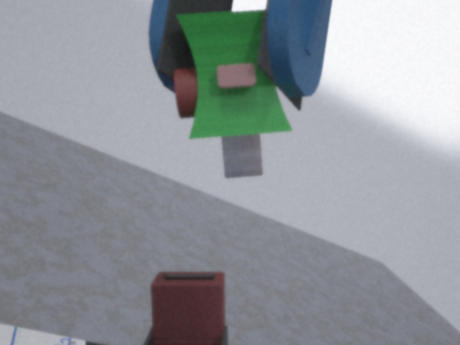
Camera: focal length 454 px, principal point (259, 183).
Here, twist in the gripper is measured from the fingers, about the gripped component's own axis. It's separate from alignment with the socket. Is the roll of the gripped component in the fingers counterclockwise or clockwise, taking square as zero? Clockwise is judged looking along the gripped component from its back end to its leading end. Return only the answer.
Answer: counterclockwise
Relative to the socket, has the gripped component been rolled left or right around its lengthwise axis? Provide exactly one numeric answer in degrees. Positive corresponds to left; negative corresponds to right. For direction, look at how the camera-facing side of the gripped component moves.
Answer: -2.9
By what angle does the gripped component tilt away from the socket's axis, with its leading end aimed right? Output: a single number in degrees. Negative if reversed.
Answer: 4.2
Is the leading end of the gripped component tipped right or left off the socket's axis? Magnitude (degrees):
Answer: 4.2 degrees right
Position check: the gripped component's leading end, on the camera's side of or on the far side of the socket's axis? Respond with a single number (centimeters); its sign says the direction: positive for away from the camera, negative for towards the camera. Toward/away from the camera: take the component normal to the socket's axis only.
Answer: 1.71
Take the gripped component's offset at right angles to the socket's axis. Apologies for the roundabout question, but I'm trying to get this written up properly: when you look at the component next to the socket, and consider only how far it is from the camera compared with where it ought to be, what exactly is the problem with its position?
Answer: It's too far from the camera
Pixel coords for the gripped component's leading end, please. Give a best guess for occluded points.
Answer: (244, 176)
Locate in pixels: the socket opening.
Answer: (188, 277)
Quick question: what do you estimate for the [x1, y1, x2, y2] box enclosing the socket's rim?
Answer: [163, 274, 213, 279]
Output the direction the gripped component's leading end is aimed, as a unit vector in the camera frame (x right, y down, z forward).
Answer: [0.07, 0.98, 0.16]
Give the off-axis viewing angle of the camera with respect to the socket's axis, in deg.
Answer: 69.2
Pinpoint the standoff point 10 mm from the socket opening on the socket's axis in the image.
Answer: (187, 223)
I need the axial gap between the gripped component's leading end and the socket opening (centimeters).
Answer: 1.59
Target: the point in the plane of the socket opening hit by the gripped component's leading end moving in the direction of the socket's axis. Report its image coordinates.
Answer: (244, 247)
